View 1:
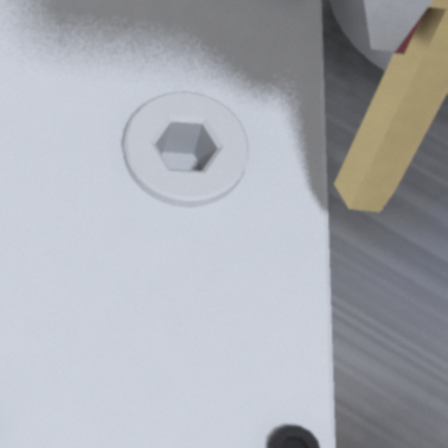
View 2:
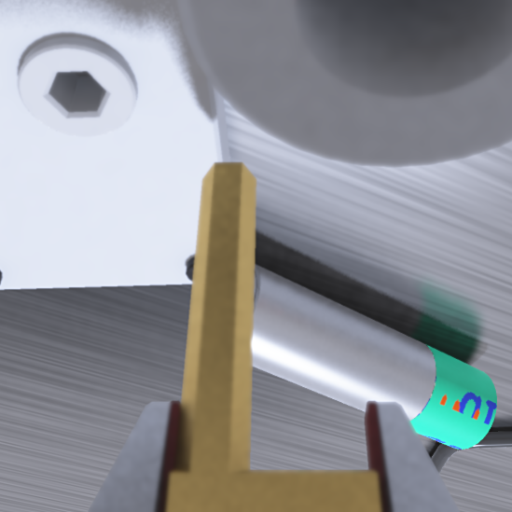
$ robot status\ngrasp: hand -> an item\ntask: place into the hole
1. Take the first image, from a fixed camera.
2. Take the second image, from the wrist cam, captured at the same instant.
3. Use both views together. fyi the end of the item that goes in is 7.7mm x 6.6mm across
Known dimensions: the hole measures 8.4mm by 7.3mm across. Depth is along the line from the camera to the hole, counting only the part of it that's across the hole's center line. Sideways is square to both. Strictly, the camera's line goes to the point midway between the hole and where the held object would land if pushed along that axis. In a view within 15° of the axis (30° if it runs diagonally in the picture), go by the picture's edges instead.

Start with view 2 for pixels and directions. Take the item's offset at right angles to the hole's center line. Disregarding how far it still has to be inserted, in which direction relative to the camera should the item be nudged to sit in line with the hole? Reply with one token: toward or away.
toward
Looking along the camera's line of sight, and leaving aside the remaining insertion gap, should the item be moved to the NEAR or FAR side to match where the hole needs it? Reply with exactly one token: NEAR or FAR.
NEAR
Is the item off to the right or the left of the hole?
It's off to the right.
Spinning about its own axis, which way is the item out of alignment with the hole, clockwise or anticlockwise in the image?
It's out clockwise.
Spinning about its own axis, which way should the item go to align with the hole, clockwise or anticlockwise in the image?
It should go anticlockwise.
